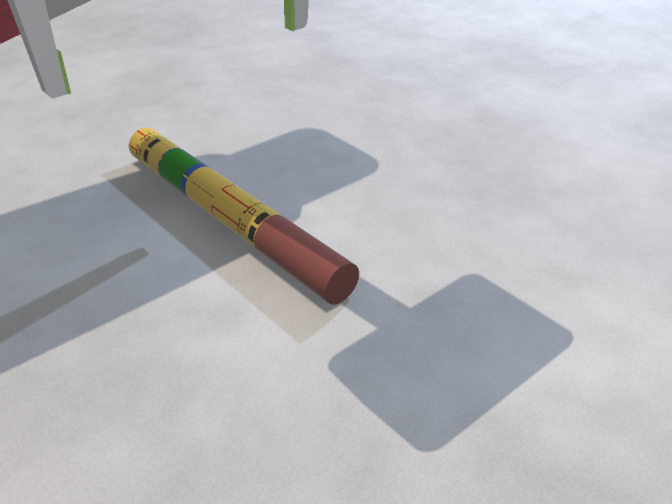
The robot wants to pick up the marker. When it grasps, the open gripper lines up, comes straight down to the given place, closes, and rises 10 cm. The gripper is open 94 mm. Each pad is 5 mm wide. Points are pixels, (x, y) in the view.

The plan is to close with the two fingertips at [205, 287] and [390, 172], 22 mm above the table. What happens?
The fingers miss it, and close on air.
